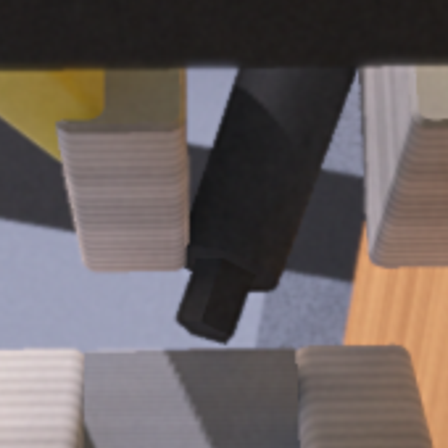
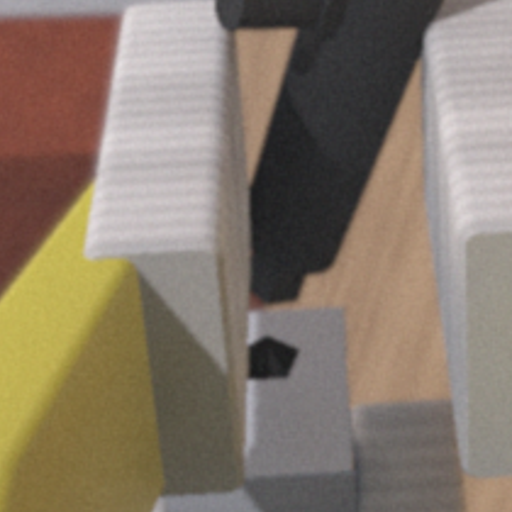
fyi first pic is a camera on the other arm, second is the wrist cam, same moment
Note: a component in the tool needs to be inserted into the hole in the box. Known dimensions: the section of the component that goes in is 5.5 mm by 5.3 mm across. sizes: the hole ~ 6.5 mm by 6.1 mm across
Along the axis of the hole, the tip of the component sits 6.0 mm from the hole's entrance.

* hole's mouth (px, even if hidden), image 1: [197, 392]
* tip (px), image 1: [205, 332]
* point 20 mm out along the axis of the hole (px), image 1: [194, 170]
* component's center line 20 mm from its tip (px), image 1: [275, 131]
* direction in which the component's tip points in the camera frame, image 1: [-0.32, 0.89, -0.34]
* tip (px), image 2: [270, 288]
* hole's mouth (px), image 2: [266, 359]
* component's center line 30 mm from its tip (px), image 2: [366, 18]
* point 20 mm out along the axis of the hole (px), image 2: [251, 183]
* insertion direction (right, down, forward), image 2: [0.05, 0.90, 0.44]
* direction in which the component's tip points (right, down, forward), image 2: [-0.29, 0.87, 0.41]
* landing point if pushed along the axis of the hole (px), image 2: [274, 338]
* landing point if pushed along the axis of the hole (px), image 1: [206, 400]

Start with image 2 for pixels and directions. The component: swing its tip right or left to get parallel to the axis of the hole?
right

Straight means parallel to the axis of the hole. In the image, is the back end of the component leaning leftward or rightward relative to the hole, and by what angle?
Rightward, 20°

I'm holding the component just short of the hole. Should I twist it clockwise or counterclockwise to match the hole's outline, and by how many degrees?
Clockwise, 28 degrees.

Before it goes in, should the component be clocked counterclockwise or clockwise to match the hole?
clockwise

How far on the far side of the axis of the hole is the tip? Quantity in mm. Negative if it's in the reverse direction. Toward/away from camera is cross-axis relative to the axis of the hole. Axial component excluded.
3

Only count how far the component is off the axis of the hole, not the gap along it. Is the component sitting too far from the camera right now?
Yes

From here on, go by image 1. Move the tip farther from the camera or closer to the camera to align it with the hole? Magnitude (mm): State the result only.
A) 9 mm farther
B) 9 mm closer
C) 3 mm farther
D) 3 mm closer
D

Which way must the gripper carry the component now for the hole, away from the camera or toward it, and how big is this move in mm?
Toward the camera, 3 mm.
